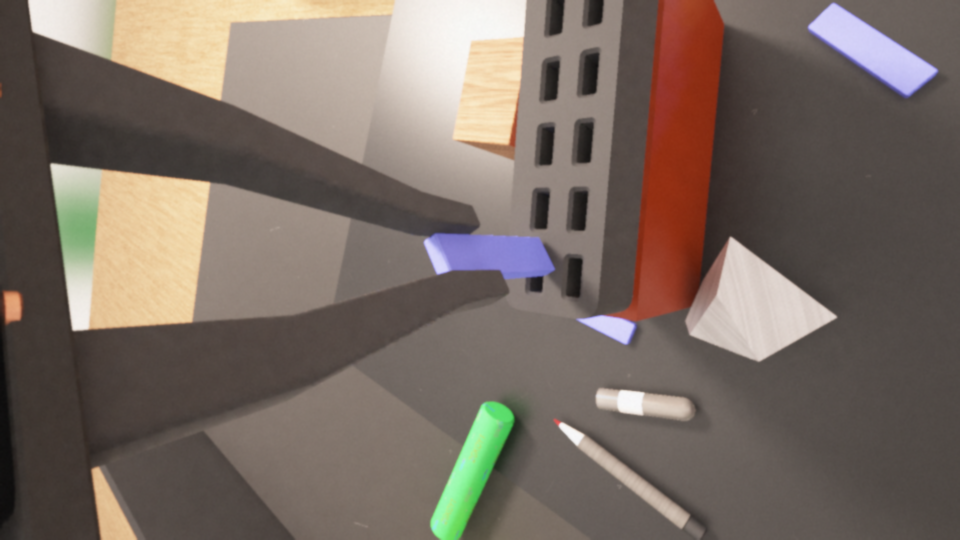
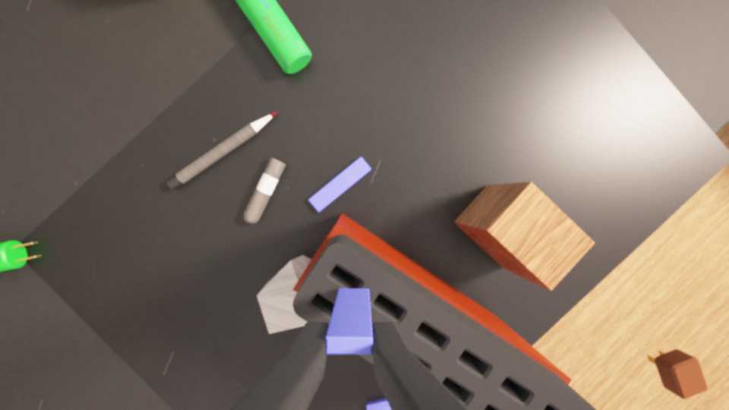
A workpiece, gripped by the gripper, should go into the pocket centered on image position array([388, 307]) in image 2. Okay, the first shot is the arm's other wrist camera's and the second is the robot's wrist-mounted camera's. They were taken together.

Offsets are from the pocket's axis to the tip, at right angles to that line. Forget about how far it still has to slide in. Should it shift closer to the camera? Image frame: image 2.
No

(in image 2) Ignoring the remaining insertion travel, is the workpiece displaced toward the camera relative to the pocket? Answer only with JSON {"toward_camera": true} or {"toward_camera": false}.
{"toward_camera": true}

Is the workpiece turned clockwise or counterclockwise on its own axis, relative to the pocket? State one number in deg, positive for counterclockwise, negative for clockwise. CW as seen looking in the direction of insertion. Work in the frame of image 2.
33

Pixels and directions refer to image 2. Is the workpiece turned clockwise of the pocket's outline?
No.

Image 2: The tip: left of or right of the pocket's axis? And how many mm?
16.7 mm left

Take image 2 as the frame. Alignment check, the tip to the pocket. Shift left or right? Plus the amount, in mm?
16.7 mm right
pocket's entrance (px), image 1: [540, 210]
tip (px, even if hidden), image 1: [542, 256]
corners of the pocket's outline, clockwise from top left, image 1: [535, 191], [548, 190], [545, 229], [532, 228]
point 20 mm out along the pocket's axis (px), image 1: [515, 204]
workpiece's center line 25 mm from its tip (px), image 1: [510, 257]
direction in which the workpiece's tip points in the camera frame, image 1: [0.60, -0.03, 0.80]
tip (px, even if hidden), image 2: [353, 293]
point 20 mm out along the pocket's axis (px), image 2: [393, 321]
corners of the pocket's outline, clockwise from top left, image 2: [379, 294], [405, 311], [398, 321], [372, 304]
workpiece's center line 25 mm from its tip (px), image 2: [352, 308]
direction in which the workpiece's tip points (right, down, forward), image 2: [-0.01, -0.01, 1.00]
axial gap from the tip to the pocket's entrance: 1.5 mm
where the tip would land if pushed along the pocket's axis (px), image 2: [353, 292]
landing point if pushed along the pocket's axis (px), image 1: [543, 256]
